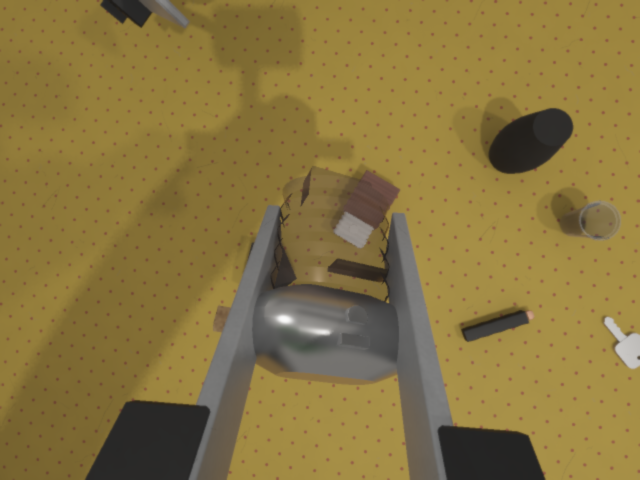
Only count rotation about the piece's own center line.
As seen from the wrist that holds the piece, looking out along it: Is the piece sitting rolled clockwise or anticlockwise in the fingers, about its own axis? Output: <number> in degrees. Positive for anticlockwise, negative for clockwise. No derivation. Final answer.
-21
